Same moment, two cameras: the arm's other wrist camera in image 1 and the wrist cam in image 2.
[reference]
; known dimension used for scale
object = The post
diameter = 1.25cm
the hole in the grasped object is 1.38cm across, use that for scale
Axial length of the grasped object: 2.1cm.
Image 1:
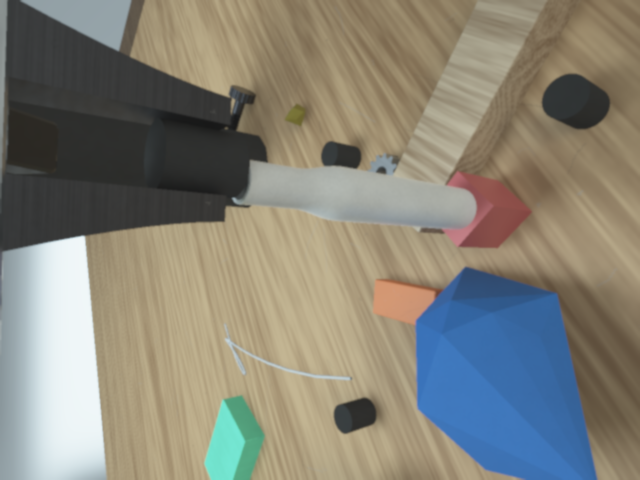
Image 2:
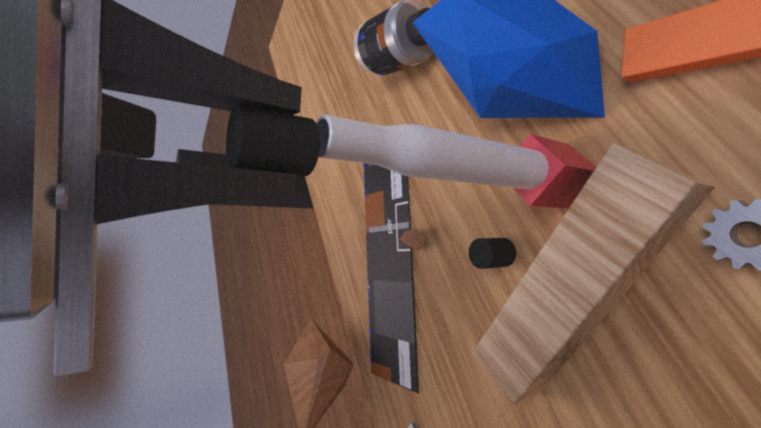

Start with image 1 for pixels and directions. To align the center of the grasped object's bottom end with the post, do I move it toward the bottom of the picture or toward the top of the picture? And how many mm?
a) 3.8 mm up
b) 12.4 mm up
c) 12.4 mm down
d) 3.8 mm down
d
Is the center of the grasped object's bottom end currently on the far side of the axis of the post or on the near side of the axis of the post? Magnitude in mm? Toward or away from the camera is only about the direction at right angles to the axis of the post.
Near side, 2.2 mm
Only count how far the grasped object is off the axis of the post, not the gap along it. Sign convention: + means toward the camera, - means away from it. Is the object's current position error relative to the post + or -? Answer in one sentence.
The error is +.
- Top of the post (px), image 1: [239, 181]
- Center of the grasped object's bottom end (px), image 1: [235, 166]
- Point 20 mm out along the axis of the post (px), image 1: [166, 172]
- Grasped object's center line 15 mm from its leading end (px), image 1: [179, 158]
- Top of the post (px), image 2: [321, 136]
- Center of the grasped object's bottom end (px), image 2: [307, 147]
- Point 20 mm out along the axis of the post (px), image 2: [251, 124]
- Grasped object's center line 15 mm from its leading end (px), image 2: [256, 140]
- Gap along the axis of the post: 2.9 mm
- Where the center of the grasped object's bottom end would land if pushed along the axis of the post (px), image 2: [316, 148]
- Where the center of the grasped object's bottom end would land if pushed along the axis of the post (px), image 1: [244, 168]
